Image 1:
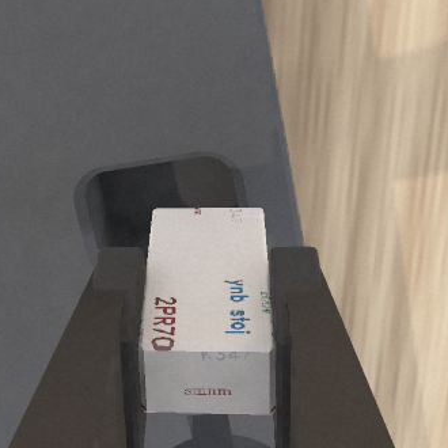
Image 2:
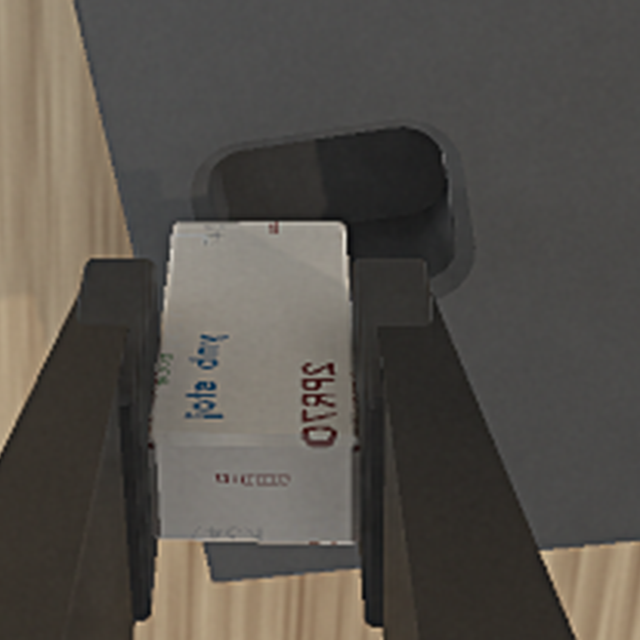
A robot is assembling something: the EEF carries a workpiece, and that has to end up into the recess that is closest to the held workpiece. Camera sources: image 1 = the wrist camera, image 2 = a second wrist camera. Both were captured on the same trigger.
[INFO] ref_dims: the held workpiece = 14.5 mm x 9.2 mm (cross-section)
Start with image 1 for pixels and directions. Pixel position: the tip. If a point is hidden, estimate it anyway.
(208, 236)
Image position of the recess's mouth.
(163, 218)
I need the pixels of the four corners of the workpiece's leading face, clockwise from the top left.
(157, 210), (258, 209), (259, 262), (160, 262)
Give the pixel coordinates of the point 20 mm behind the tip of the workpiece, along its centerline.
(207, 319)
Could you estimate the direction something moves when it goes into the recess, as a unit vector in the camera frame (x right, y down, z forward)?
[0.13, -0.39, 0.91]
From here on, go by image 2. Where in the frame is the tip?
(259, 265)
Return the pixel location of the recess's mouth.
(332, 223)
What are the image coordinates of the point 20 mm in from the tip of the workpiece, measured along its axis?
(256, 396)
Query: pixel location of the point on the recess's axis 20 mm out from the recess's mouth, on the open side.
(339, 345)
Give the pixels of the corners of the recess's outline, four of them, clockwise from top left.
(198, 163), (439, 127), (464, 283), (231, 314)
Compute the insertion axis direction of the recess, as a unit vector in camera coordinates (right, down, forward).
[0.13, -0.39, 0.91]
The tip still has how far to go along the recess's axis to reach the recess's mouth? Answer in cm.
0.6 cm
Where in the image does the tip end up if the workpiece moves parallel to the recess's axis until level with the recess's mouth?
(260, 230)
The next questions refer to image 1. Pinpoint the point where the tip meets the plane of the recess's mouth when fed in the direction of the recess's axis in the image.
(208, 214)
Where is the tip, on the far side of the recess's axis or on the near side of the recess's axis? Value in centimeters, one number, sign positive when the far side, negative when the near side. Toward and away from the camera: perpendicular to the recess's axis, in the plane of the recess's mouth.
-0.1
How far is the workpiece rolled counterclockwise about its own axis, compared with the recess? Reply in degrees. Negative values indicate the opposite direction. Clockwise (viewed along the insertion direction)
-9
